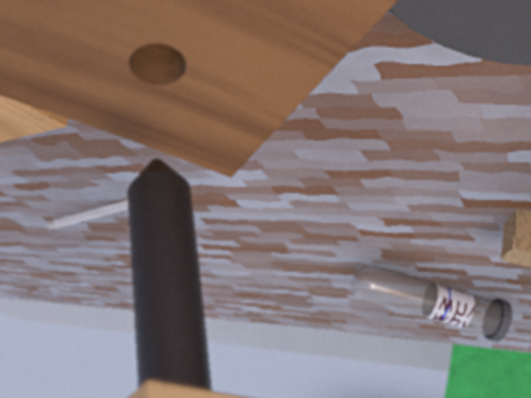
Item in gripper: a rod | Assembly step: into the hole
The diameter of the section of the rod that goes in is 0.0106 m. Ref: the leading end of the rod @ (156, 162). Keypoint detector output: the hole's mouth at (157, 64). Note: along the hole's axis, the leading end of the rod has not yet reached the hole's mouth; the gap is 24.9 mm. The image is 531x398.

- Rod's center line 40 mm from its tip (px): (173, 374)
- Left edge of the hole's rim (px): (128, 62)
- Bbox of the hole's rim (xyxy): [128, 43, 186, 84]
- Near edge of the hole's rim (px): (159, 43)
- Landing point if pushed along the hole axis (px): (165, 64)
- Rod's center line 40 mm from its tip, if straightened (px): (136, 375)

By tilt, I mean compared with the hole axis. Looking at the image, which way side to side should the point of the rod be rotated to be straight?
Right

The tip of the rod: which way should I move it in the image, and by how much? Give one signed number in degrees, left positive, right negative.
-7.7°

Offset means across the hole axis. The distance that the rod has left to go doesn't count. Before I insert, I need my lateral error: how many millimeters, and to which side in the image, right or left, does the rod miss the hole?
1.4 mm, right
